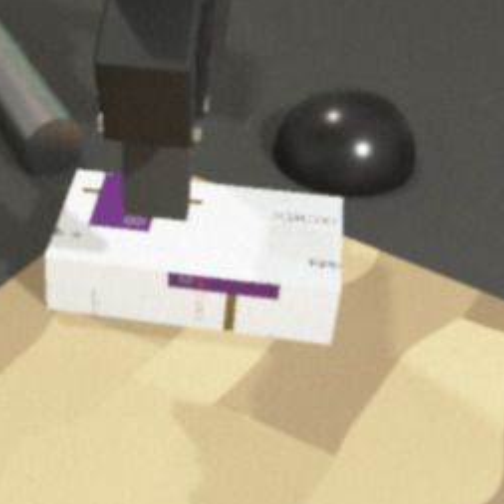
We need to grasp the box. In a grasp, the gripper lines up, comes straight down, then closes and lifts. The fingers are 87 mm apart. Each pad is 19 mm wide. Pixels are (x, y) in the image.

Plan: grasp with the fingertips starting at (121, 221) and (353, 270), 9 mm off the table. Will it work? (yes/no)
no
